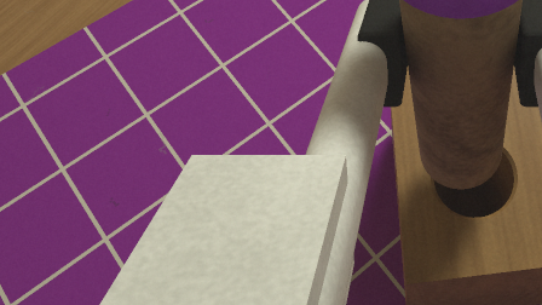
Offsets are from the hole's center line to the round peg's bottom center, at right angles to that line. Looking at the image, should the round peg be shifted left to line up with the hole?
No
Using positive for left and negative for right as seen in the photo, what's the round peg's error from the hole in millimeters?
+4.5 mm
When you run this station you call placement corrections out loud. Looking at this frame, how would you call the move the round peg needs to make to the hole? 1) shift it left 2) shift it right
2
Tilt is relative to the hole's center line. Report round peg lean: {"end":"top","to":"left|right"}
{"end":"top","to":"left"}
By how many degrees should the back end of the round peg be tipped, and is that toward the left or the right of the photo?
3°, toward the right.
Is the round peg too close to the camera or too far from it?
Too far
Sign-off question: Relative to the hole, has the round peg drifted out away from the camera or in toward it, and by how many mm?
Out away from the camera, 1.6 mm
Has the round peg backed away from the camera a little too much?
Yes
